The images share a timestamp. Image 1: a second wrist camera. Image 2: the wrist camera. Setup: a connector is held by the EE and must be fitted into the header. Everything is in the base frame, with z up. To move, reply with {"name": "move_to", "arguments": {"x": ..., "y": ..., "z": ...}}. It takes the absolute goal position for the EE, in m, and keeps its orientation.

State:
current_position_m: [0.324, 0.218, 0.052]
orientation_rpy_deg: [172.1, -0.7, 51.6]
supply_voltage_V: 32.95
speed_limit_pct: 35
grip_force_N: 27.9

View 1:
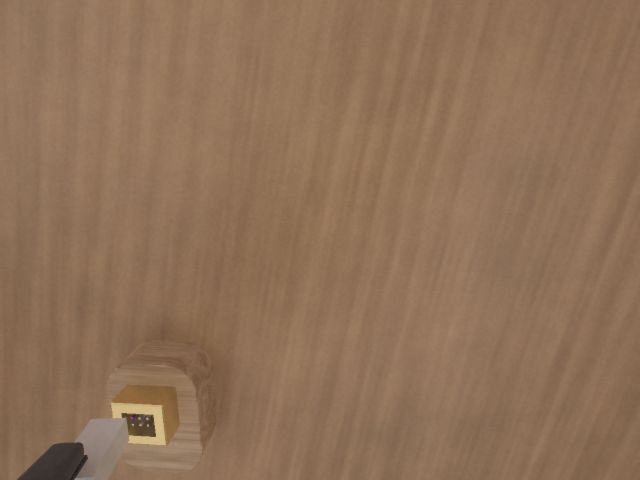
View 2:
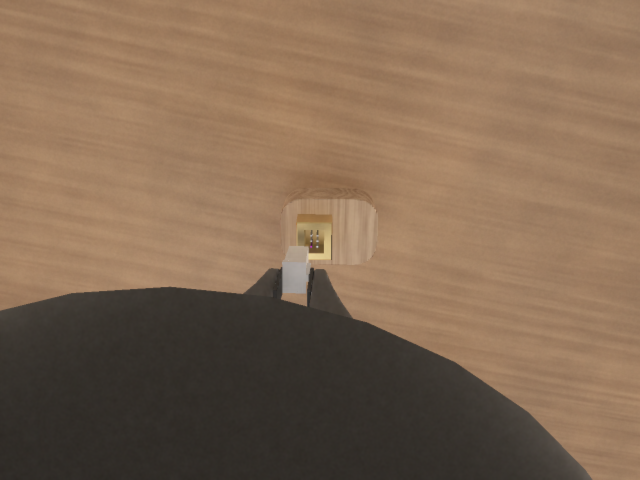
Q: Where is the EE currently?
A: [0.324, 0.218, 0.052]
